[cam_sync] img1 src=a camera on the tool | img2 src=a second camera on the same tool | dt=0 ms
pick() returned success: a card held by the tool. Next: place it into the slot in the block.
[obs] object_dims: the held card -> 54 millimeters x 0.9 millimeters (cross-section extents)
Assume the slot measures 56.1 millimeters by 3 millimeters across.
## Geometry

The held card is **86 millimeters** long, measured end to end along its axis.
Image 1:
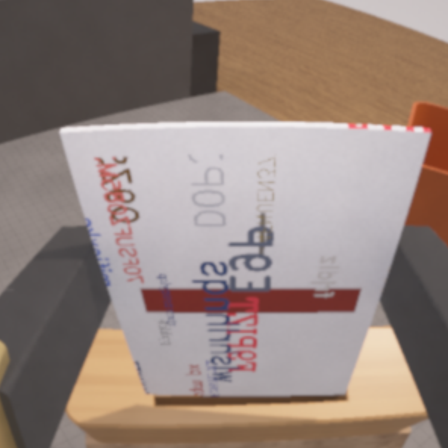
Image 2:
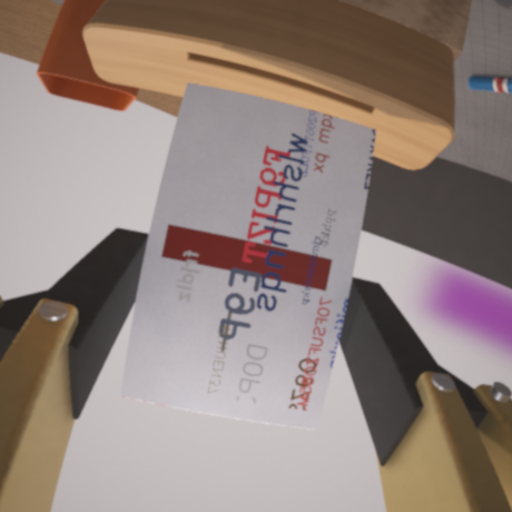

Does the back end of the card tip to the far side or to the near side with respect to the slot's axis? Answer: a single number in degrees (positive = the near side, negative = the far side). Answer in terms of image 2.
-13

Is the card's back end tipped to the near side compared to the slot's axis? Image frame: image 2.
no
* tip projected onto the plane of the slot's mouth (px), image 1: (242, 400)

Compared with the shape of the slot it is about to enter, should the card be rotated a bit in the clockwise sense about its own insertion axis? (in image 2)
No

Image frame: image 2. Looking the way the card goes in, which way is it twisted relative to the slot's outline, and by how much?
Clockwise, 4°
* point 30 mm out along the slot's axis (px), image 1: (268, 373)
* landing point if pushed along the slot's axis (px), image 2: (291, 82)
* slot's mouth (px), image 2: (281, 79)
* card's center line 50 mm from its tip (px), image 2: (247, 282)

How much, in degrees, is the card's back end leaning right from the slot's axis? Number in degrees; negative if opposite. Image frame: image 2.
6

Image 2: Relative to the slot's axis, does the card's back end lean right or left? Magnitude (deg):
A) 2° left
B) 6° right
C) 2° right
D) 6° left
B
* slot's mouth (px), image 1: (252, 399)
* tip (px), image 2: (284, 103)
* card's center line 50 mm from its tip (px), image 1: (245, 280)
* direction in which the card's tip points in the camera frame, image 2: [0.20, -0.98, -0.04]
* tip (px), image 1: (245, 394)
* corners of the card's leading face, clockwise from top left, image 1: (150, 391), (339, 391), (340, 394), (150, 394)
